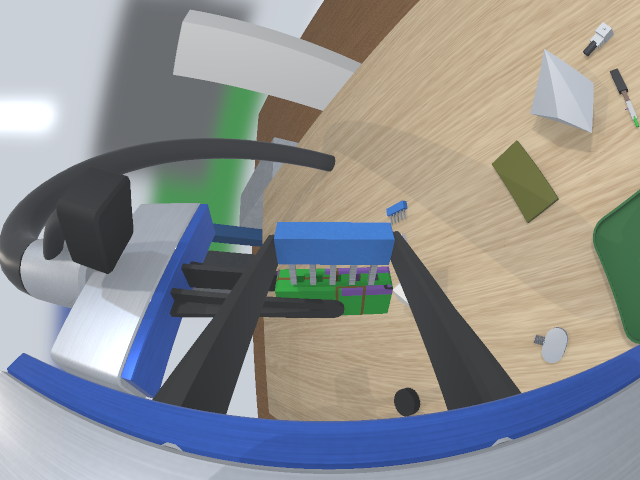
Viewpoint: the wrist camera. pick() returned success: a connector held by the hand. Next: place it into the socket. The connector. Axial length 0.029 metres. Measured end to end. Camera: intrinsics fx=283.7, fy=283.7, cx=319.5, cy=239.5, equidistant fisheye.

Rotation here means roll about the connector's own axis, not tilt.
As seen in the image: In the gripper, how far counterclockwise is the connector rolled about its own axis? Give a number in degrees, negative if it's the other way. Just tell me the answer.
0
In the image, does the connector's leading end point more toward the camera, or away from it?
away
